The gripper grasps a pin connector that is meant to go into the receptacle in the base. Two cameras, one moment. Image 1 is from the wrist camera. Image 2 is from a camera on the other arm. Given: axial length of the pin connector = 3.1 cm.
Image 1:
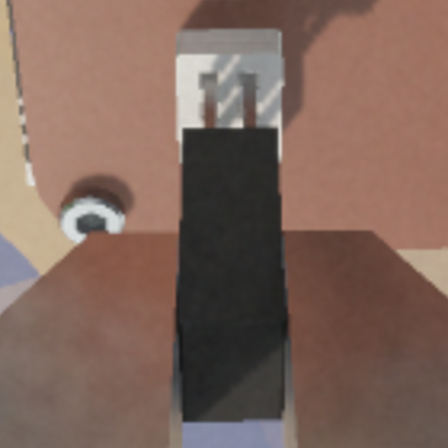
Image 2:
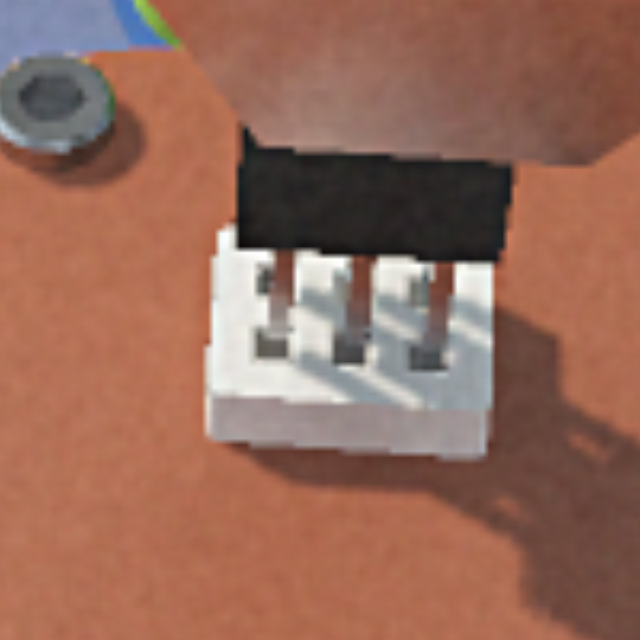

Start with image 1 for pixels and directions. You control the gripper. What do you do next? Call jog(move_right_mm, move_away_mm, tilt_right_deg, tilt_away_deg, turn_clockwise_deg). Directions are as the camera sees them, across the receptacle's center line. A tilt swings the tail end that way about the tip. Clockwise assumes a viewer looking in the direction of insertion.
jog(0.0, 0.2, 0, 0, 0)
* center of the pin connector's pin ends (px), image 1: [229, 117]
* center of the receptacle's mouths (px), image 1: [229, 111]
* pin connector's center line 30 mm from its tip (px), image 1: [232, 366]
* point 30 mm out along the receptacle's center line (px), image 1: [231, 357]
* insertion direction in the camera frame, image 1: [-0.02, -0.69, 0.72]
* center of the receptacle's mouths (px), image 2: [352, 317]
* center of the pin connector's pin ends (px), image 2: [357, 302]
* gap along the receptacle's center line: 1.1 mm
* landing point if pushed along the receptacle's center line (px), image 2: [355, 317]
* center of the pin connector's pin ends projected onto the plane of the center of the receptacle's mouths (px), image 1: [229, 110]

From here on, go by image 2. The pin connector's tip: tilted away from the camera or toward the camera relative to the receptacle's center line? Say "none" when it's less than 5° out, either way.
none
